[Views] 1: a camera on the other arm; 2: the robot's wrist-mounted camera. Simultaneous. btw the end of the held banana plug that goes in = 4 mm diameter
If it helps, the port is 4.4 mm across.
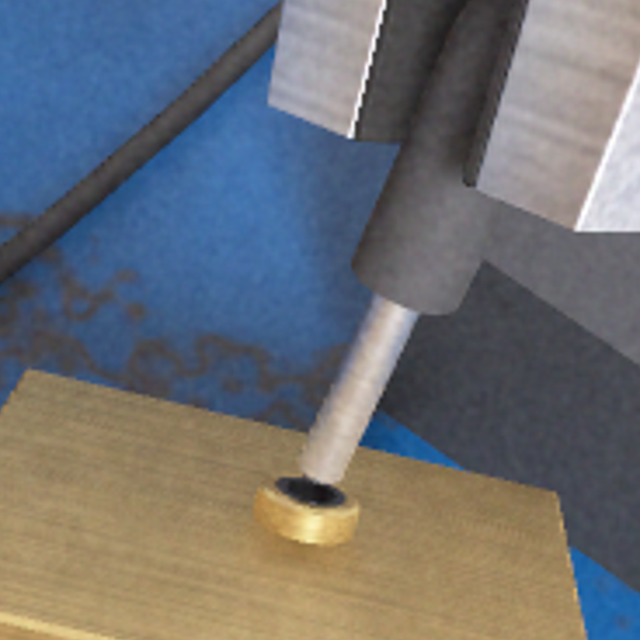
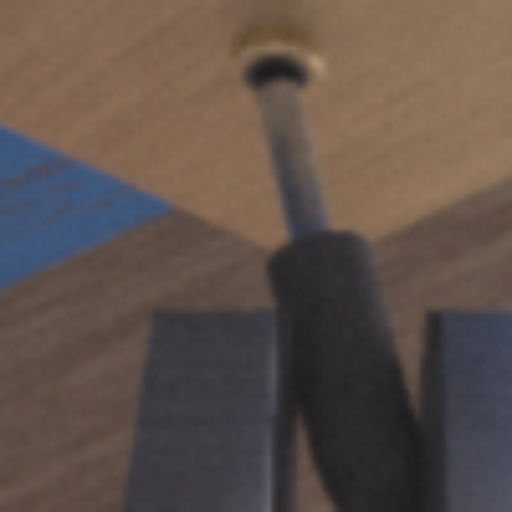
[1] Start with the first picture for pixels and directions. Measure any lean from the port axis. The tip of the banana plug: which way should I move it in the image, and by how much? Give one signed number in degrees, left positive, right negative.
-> -9°
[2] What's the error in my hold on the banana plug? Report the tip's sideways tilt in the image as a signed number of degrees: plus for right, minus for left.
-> -9°
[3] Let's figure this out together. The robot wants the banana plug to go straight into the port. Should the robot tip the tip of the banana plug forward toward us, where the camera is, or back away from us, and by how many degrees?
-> Forward toward us, 10 degrees.
